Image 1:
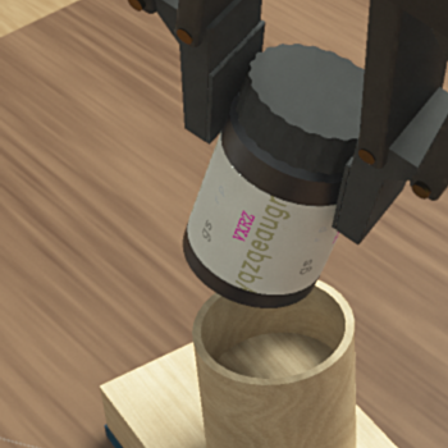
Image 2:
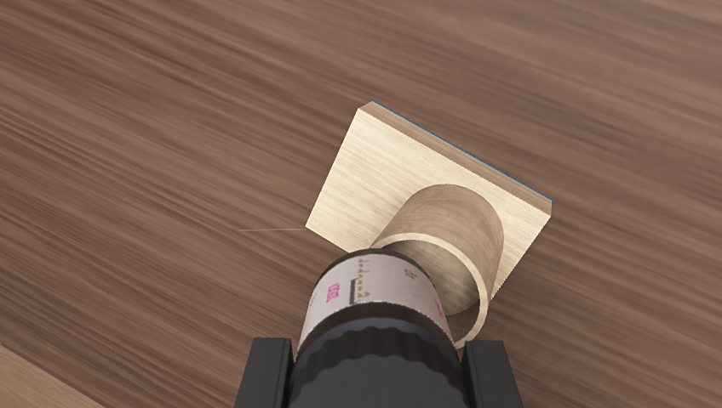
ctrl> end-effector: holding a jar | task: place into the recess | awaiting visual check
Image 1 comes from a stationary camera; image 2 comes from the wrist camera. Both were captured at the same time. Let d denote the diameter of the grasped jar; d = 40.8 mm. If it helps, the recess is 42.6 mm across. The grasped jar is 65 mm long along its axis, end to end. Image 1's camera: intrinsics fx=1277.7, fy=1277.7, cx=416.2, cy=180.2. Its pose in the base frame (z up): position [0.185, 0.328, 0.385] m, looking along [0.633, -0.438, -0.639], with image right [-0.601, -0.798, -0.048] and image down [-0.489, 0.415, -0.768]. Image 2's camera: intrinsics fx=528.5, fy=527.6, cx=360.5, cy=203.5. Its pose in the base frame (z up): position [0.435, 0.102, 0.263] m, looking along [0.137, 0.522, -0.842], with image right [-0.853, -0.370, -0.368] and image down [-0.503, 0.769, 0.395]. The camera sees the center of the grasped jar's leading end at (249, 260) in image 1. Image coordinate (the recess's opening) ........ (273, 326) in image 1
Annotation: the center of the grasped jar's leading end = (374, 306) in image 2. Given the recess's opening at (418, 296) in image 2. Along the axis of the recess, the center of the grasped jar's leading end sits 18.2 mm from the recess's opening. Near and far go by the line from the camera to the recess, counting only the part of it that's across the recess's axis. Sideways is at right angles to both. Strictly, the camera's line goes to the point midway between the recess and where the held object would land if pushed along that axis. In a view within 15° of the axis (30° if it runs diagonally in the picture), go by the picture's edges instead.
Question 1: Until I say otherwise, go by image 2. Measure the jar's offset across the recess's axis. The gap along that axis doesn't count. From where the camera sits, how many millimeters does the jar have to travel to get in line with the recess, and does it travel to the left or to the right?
10.8 mm, to the right

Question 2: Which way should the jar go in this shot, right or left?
It should go right.

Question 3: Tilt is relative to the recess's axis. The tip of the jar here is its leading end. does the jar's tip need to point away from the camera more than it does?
no

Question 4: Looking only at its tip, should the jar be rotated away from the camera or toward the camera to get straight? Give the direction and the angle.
Toward the camera, 15°

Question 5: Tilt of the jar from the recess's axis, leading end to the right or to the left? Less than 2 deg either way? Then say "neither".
Left

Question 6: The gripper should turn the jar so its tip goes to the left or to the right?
So the tip goes to the right.
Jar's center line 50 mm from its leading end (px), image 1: (302, 132)
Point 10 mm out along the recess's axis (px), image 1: (271, 301)
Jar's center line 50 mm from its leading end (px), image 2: (377, 398)
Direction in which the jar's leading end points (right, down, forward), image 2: [0.01, -0.23, 0.97]
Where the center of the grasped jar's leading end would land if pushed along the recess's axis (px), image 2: (390, 280)
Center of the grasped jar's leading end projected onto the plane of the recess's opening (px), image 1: (253, 306)
